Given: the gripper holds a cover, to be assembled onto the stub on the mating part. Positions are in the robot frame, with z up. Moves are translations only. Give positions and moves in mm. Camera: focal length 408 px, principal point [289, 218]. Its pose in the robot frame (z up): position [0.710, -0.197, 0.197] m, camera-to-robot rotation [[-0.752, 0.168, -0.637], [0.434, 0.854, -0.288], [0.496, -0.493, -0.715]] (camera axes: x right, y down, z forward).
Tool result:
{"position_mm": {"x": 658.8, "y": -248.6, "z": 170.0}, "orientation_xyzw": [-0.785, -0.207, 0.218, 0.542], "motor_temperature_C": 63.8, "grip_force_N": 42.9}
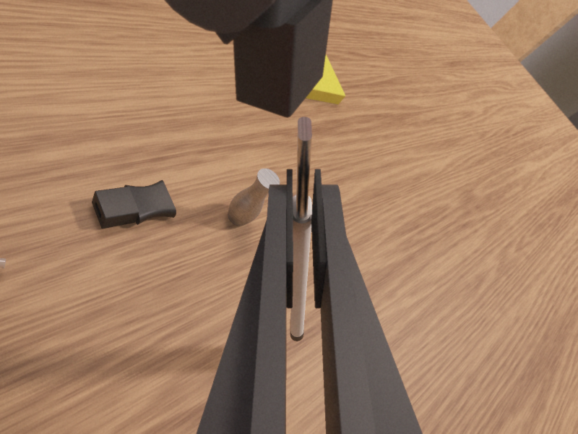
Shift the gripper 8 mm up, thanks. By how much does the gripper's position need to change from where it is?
{"x": 0.0, "y": 0.0, "z": 8.0}
